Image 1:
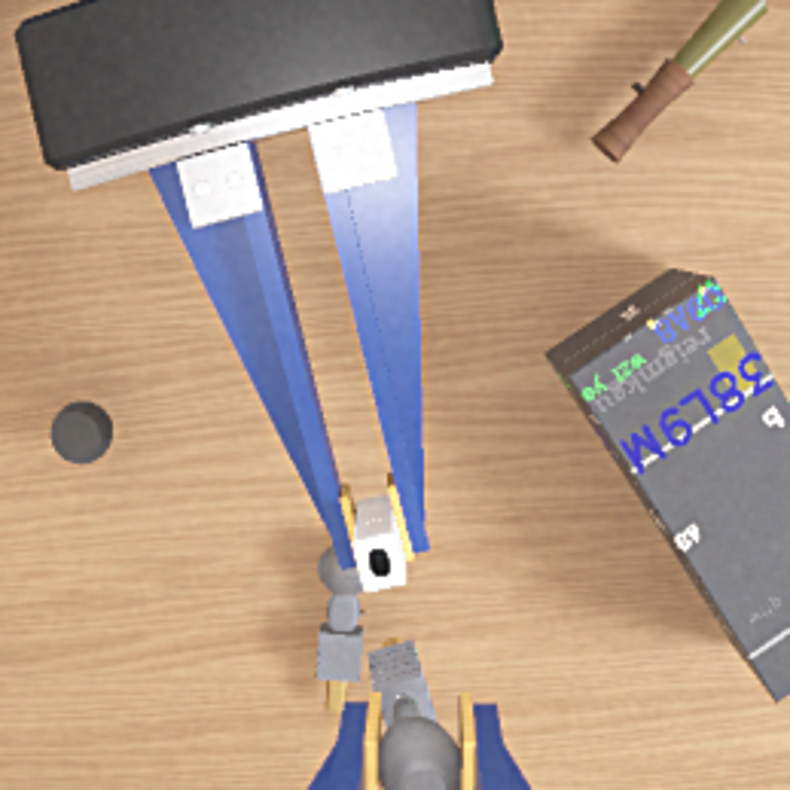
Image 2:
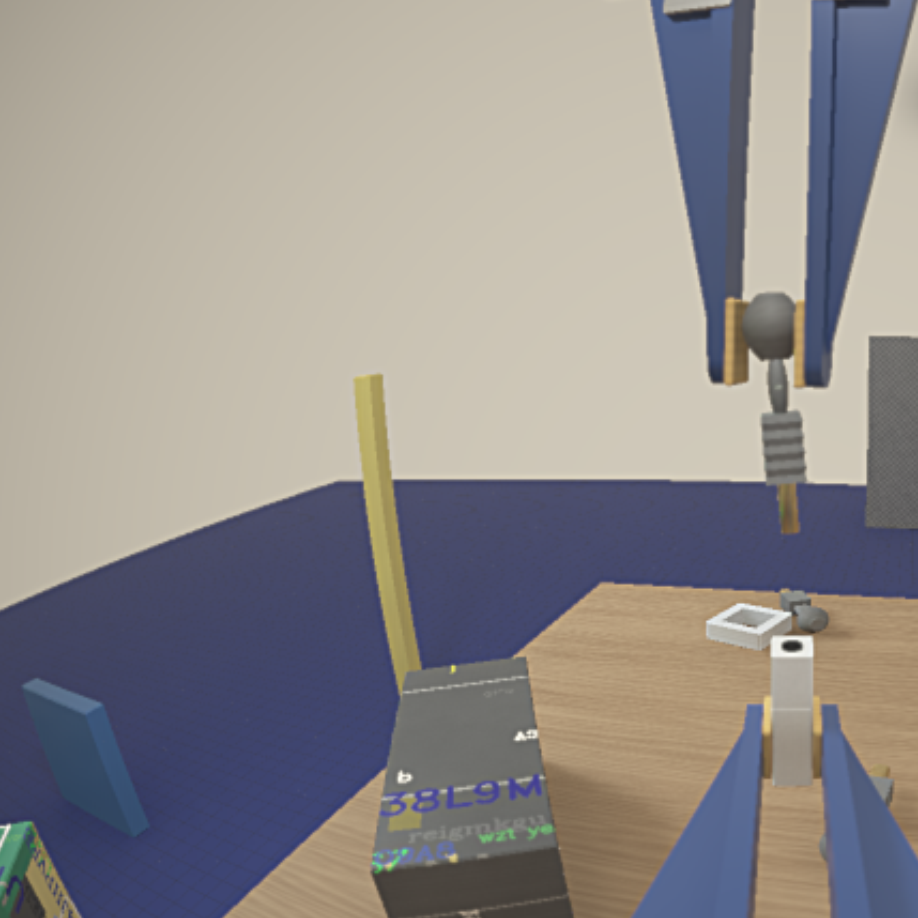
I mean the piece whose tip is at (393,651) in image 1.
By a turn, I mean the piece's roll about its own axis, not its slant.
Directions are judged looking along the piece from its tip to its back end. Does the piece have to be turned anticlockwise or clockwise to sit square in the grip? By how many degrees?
16° anticlockwise
